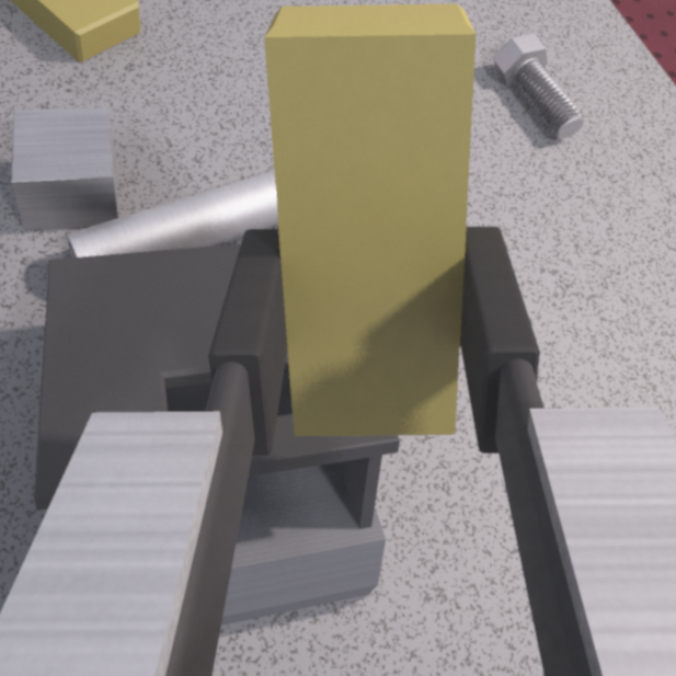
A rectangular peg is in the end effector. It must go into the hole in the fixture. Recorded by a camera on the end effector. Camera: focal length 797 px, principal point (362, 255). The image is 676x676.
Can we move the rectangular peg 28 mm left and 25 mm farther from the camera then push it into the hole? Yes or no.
No. Swing the rectangular peg's rear end 6 degrees right and 6 degrees closer to the camera, pivoting on its tip. Turn it 16 degrees counterclockwise, as seen from its rear end. Then make that move, and guide it straight in.
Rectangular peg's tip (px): (374, 412)
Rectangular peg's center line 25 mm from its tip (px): (373, 295)
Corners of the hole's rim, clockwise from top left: (163, 374), (293, 358), (308, 408), (169, 428)
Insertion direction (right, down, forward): [-0.09, 0.82, 0.57]

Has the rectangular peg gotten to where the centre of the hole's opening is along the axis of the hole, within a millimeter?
No
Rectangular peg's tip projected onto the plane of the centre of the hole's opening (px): (364, 488)
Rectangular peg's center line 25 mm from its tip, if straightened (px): (389, 304)
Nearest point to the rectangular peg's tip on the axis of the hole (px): (234, 317)
